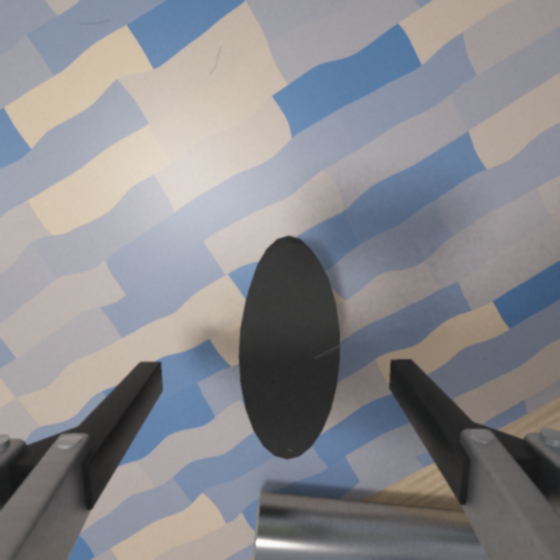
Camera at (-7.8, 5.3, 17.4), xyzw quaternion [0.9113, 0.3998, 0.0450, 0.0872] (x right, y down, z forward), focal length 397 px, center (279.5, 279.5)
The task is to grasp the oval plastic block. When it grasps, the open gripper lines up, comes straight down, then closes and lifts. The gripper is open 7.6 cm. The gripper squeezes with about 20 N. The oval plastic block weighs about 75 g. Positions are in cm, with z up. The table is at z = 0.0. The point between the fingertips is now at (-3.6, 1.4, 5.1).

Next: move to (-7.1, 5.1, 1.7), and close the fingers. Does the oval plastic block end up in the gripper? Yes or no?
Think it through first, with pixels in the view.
Open fingertips: (188, 218) and (382, 217)
Their height above the table: 1.7 cm
Way in: clear.
Between the pads: nothing. They close 0.3 cm to the side of it.
Answer: No
